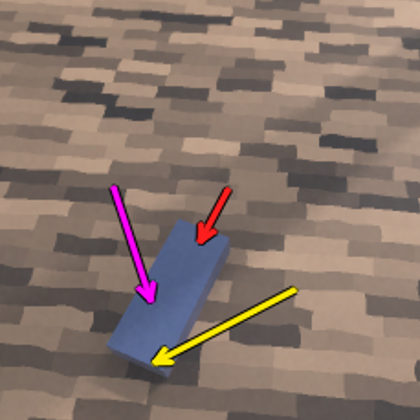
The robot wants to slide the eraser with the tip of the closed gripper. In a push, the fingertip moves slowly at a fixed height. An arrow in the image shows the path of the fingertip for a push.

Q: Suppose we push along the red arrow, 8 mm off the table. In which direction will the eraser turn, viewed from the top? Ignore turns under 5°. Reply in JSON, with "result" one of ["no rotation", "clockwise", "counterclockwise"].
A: {"result": "no rotation"}
